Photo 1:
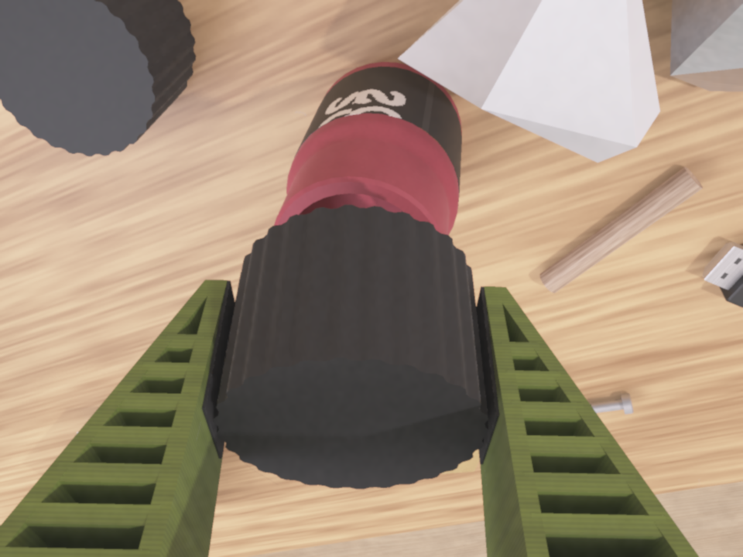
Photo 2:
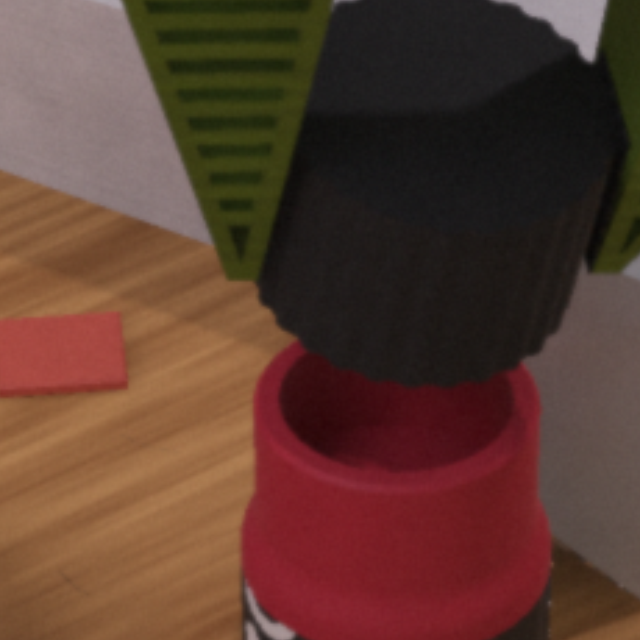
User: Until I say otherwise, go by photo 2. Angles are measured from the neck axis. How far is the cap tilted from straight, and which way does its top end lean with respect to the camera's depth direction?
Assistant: 11 degrees, top end toward the camera
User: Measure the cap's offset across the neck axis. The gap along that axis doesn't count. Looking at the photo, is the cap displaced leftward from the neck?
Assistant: No
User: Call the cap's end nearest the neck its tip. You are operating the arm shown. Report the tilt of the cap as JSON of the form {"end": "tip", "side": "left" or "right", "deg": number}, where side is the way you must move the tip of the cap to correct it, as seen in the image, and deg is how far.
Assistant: {"end": "tip", "side": "right", "deg": 9}
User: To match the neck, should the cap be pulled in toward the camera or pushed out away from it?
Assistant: Pulled in
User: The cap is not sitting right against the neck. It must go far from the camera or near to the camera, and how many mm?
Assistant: Near to the camera, by 6.2 mm.
